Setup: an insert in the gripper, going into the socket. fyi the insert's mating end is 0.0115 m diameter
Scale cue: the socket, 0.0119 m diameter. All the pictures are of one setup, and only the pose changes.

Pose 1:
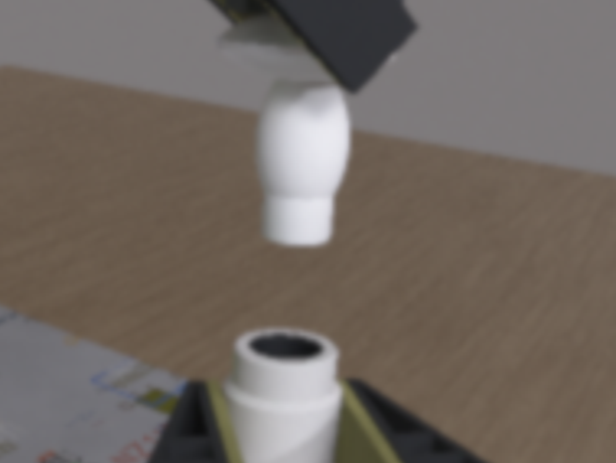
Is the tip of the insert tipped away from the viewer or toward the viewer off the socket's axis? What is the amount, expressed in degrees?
0°
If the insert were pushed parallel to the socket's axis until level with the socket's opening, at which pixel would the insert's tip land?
(286, 346)

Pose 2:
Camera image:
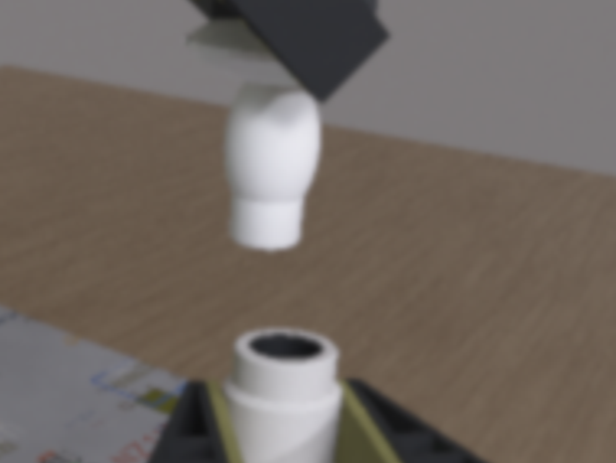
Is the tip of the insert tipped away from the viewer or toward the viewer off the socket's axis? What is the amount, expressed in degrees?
away, 3°
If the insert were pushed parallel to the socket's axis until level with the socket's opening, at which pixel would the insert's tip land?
(255, 348)
